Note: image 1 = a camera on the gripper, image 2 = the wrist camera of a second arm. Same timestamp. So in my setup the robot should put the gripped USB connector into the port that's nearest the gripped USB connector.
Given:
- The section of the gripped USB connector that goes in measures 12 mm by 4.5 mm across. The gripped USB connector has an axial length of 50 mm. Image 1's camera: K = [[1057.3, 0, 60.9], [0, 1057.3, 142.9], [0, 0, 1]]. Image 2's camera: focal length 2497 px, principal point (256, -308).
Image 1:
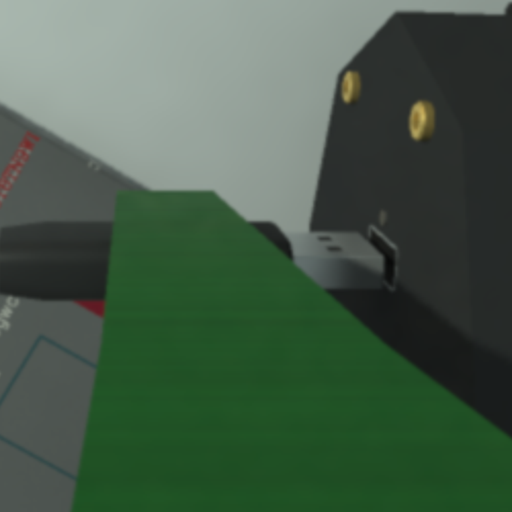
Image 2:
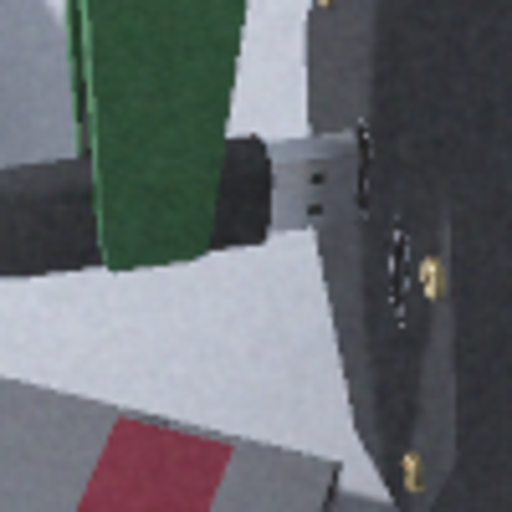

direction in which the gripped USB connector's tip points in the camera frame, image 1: [1.00, 0.00, 0.00]
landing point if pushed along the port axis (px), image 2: (363, 175)
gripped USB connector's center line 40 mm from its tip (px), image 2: (45, 218)
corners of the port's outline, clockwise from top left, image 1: (370, 226), (397, 251), (394, 290), (367, 262)
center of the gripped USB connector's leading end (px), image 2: (354, 176)
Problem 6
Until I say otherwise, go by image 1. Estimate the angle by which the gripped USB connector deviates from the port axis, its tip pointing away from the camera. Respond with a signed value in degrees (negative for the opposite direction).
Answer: 0.2
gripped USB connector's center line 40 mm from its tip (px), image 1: (74, 259)
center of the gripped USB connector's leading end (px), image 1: (370, 259)
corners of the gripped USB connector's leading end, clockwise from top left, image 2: (353, 129), (362, 152), (356, 223), (346, 199)
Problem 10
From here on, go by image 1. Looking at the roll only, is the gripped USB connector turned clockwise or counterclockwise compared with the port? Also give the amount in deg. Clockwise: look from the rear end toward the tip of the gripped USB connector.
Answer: 0.0°
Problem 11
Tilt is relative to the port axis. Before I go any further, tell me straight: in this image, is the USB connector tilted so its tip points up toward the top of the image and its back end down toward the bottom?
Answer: Yes
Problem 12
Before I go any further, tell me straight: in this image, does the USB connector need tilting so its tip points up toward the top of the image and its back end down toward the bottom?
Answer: No
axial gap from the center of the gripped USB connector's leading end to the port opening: 1.2 mm
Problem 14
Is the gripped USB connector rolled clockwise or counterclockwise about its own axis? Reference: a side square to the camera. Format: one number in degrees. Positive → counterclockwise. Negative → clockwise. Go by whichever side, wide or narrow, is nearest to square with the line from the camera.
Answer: -16.3
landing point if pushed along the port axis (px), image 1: (379, 260)
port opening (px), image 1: (381, 256)
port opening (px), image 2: (362, 167)
